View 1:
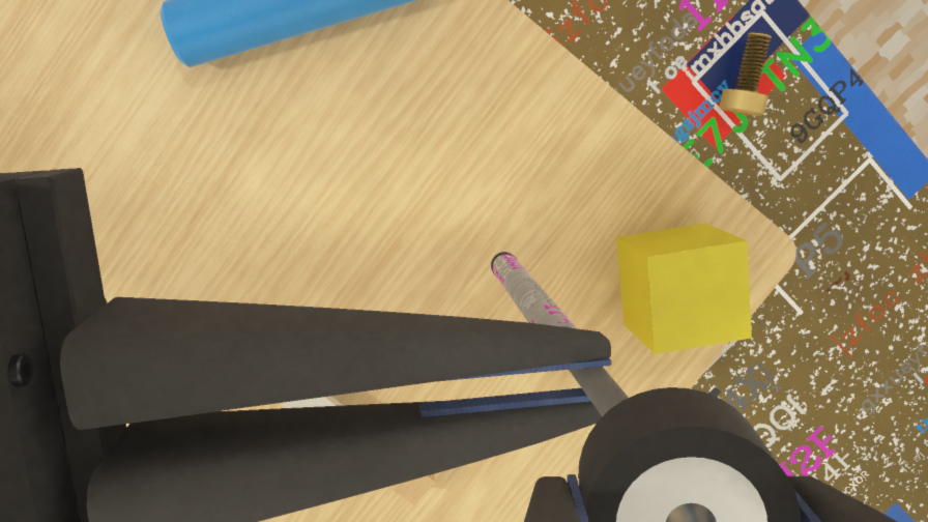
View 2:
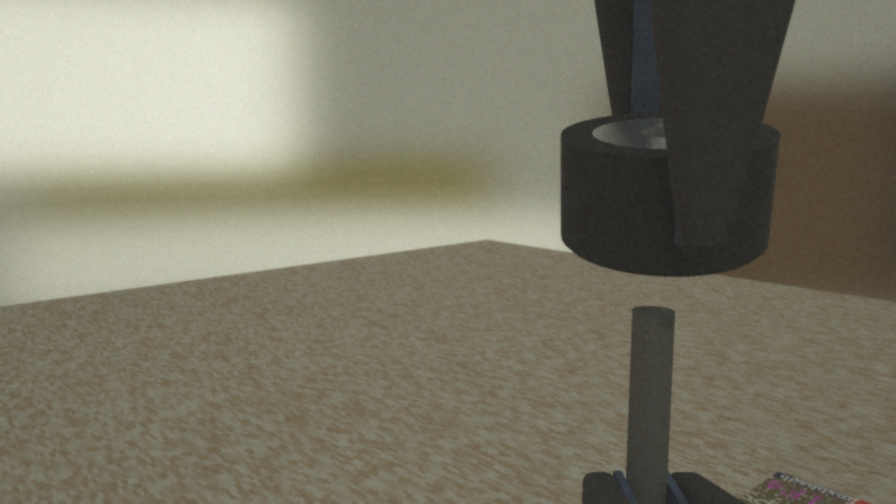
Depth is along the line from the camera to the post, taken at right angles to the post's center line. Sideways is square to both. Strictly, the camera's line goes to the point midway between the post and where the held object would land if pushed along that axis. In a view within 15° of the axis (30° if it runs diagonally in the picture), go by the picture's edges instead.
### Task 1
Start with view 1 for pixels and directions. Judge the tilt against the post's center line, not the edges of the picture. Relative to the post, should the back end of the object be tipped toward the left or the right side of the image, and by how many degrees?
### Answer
Toward the right side, 8.5 degrees
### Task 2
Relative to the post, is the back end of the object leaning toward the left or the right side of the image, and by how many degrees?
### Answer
Toward the left side, 8.5 degrees
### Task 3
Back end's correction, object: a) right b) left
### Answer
a
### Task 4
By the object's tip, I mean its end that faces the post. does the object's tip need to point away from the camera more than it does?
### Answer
no
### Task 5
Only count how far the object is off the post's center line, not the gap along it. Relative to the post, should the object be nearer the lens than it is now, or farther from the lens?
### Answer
Nearer
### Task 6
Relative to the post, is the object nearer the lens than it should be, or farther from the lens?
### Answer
Farther
